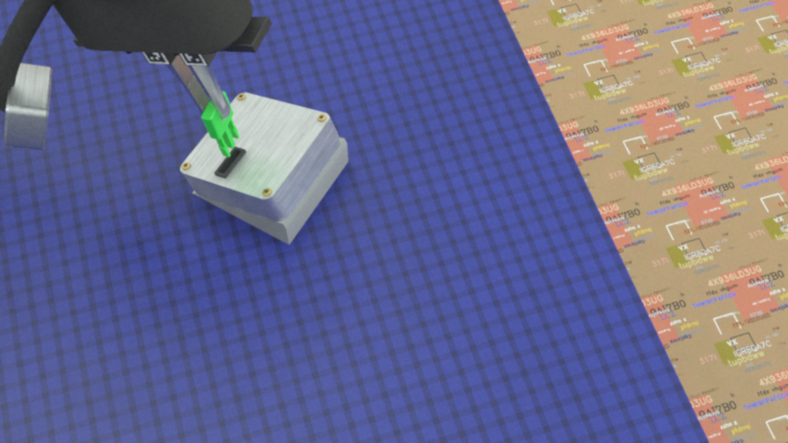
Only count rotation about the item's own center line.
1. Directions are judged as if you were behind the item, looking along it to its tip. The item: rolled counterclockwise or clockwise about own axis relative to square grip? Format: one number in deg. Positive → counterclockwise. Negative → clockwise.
0
